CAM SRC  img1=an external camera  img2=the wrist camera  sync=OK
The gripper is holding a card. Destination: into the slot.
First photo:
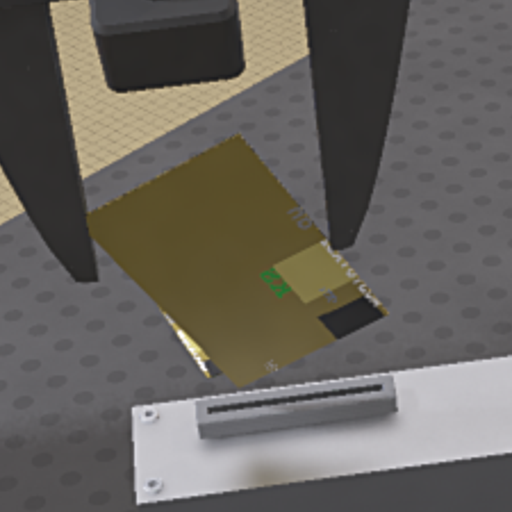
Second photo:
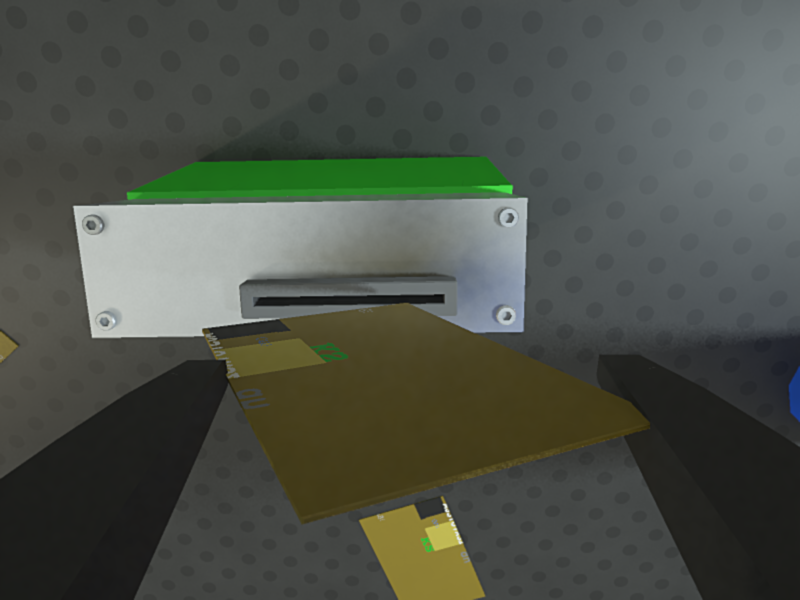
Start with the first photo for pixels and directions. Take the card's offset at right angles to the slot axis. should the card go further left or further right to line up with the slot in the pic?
further left
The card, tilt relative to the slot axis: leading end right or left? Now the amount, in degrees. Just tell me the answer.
right, 26°
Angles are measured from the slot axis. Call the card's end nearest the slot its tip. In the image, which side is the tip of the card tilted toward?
Right
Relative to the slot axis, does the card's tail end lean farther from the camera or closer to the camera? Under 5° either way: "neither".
neither
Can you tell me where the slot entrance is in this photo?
[295, 398]
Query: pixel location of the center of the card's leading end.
[313, 351]
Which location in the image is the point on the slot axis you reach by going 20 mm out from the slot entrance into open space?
[290, 354]
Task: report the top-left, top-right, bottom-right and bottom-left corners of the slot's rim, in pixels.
[207, 407], [382, 383], [383, 389], [207, 413]
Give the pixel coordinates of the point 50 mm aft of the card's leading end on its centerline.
[225, 254]
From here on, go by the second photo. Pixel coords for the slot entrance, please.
[348, 300]
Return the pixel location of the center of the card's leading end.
[312, 316]
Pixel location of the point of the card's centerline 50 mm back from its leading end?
[393, 375]
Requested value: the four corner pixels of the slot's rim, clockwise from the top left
[252, 297], [444, 294], [444, 303], [253, 306]
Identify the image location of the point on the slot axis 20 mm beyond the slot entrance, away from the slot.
[340, 317]
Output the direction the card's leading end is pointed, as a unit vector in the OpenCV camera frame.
[-0.43, -0.19, 0.88]
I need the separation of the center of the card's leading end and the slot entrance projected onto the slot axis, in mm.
21.0 mm
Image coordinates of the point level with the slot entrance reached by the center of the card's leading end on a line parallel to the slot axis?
[323, 298]
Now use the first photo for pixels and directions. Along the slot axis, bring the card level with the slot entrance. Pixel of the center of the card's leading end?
[318, 397]
